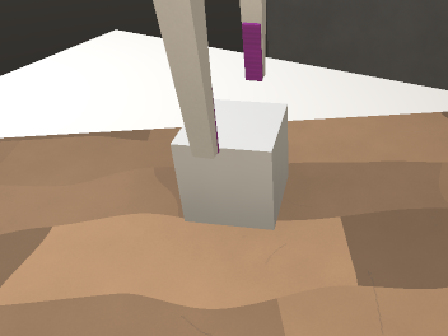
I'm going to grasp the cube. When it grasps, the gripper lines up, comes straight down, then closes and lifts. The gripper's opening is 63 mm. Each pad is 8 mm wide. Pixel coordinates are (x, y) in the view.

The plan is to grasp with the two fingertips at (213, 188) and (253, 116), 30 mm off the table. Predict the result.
It's held firmly, and lifts cleanly.
